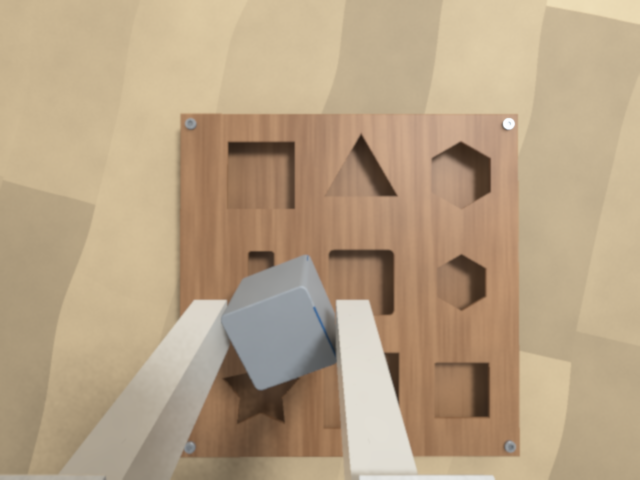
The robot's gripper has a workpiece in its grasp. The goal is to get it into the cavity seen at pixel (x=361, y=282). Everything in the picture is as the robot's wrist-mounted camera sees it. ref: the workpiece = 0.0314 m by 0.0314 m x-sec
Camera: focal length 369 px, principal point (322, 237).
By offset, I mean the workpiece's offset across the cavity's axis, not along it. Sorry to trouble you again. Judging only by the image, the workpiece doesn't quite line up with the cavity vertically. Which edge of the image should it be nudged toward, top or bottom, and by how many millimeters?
Top, 4.2 mm
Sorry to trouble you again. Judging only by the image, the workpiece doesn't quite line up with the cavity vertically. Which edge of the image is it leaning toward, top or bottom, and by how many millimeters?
Bottom, 4.2 mm
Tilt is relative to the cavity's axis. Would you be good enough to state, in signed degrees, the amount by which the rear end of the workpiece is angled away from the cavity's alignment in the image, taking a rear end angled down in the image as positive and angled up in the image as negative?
+16°
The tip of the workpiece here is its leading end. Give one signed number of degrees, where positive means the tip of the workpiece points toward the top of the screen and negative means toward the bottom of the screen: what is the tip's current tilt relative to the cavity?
16
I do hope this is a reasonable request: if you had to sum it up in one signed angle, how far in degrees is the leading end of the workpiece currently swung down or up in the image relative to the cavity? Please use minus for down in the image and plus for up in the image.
+16°
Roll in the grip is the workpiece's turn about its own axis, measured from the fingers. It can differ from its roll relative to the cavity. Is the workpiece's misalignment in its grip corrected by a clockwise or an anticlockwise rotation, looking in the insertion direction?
Clockwise
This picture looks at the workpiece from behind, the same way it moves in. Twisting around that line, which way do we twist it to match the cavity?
Clockwise.
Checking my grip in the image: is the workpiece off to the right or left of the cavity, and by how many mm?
Left, 33.5 mm
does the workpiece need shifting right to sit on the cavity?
yes
